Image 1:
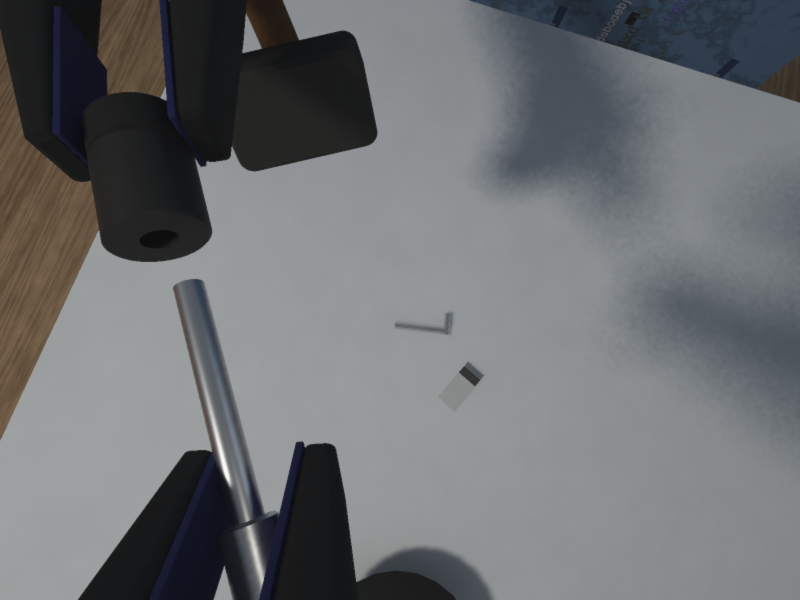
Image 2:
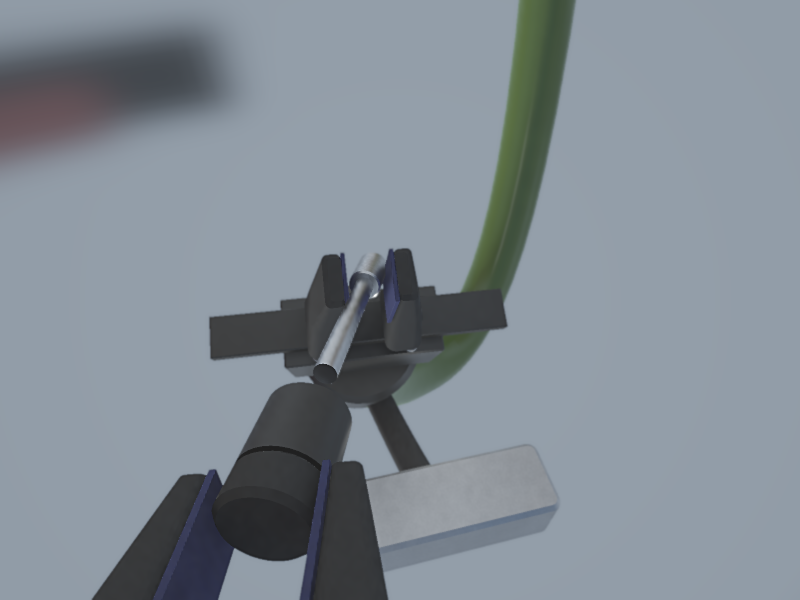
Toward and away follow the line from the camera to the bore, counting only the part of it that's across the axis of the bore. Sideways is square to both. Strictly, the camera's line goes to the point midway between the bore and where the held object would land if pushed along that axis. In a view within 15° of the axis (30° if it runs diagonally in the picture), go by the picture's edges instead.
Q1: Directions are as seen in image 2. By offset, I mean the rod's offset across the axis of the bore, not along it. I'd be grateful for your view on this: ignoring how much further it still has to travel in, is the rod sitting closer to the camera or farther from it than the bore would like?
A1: closer
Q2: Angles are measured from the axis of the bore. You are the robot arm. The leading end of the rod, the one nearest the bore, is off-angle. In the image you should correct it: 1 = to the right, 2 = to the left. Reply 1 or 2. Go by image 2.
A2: 1
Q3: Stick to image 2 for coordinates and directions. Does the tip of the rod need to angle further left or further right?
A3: Further right
